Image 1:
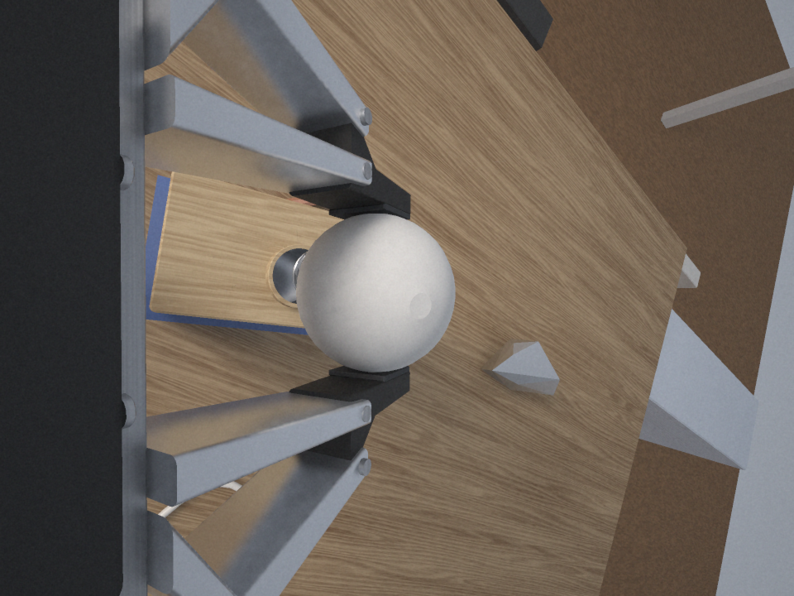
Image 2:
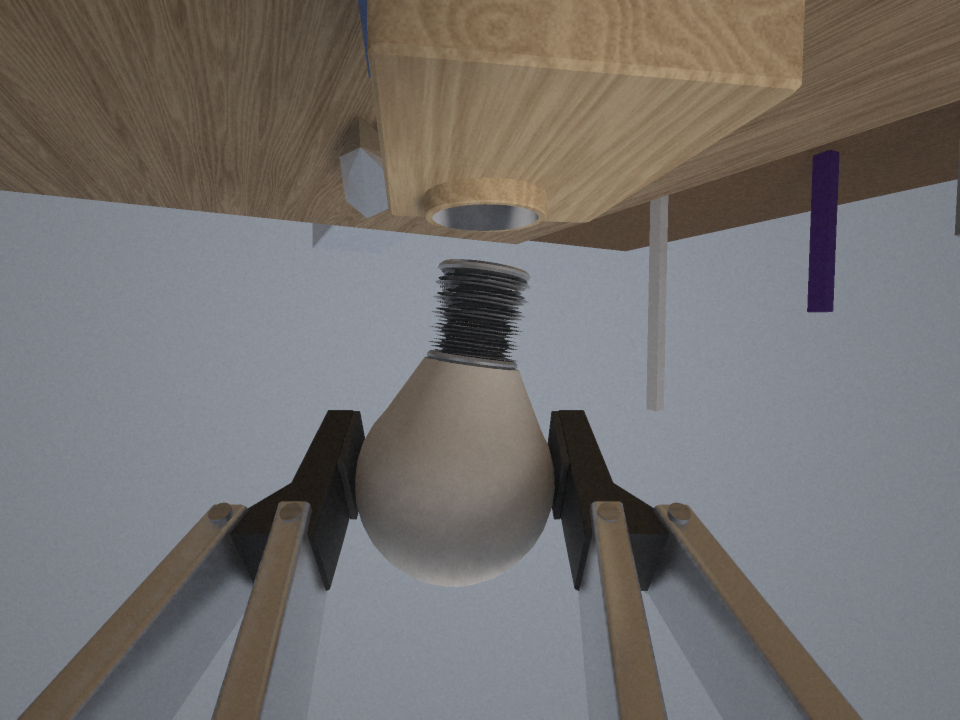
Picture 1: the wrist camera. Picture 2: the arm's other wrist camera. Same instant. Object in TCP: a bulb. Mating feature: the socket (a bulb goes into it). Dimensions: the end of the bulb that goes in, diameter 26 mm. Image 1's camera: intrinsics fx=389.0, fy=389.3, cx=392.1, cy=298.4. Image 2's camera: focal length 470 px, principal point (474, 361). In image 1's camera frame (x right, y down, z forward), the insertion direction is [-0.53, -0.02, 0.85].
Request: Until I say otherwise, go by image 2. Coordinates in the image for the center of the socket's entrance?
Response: (485, 219)

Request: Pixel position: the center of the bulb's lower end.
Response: (485, 268)

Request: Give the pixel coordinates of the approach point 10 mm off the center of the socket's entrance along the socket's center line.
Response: (485, 257)

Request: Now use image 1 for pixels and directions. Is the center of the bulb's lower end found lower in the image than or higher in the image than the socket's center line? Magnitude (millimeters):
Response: 0.5 mm lower

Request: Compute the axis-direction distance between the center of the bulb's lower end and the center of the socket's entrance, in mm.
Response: 12.3

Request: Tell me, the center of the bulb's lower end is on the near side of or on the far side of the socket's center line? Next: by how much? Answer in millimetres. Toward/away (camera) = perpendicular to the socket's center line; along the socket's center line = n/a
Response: 4.1 mm to the far side

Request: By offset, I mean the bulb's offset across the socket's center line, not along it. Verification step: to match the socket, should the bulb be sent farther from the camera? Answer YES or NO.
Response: NO

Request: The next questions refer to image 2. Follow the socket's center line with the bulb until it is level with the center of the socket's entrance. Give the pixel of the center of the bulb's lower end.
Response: (485, 222)

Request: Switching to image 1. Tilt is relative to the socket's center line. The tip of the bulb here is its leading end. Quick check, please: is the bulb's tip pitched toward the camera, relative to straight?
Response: No

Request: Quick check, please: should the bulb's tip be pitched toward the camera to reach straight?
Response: Yes

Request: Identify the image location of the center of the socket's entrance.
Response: (300, 276)

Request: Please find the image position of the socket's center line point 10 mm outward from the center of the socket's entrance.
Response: (307, 275)

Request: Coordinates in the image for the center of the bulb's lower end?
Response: (317, 275)

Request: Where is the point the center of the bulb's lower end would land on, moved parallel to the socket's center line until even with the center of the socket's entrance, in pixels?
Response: (308, 276)

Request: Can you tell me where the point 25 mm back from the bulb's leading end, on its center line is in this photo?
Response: (338, 281)
